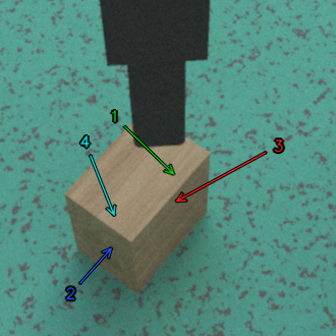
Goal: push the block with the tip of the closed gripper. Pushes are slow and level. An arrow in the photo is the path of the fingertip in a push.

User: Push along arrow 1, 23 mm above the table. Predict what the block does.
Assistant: It slides, and turns clockwise by about 35° (seen from above).
